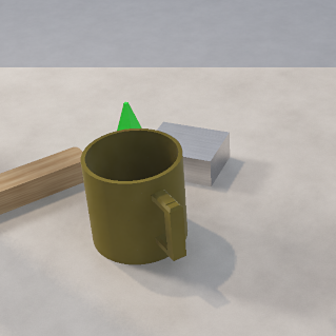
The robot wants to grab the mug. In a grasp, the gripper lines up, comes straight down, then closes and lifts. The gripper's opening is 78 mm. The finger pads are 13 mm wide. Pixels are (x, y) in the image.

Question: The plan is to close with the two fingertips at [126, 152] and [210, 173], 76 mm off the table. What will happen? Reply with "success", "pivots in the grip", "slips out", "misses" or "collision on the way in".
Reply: success
